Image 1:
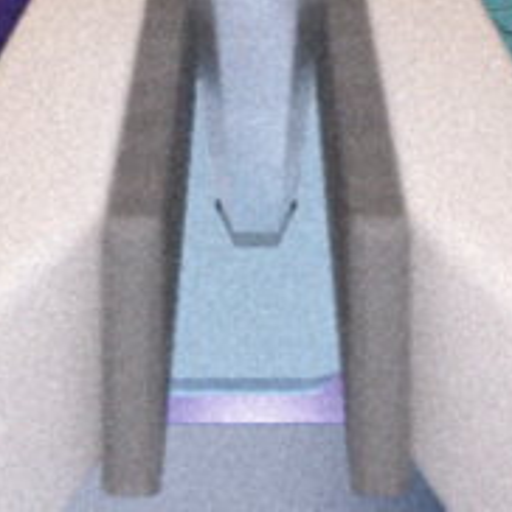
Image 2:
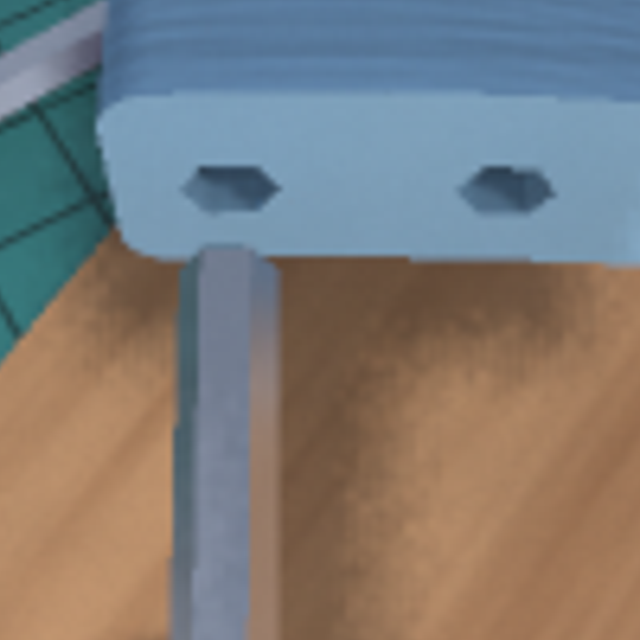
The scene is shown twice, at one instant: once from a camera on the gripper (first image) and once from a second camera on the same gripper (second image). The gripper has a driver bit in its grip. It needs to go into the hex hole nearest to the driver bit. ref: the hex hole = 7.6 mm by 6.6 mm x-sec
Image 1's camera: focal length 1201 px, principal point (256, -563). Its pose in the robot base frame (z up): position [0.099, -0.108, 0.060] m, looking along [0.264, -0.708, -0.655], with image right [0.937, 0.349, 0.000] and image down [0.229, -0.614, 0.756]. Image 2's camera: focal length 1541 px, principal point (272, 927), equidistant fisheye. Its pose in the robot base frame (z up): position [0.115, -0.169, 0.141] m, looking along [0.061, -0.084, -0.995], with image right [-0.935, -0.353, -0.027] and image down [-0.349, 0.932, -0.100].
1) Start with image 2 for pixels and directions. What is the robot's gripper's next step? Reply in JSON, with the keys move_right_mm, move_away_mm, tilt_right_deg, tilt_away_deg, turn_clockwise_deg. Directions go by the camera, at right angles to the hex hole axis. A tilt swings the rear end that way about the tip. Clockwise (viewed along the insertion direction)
{"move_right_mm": 0.0, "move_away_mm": 0.0, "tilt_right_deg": 0, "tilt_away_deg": 0, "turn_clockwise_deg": 0}
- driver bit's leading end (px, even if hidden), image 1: (256, 190)
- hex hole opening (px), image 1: (256, 203)
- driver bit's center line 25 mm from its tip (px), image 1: (256, 126)
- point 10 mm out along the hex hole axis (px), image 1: (256, 183)
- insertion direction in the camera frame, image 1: [0.00, 0.66, 0.76]
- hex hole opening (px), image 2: (230, 189)
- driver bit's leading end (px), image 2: (228, 264)
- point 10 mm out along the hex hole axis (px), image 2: (227, 303)
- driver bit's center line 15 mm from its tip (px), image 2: (225, 449)
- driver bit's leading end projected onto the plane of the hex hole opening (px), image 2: (229, 189)
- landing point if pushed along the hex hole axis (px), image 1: (256, 203)
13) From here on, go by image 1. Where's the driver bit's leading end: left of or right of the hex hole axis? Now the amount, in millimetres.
0 mm
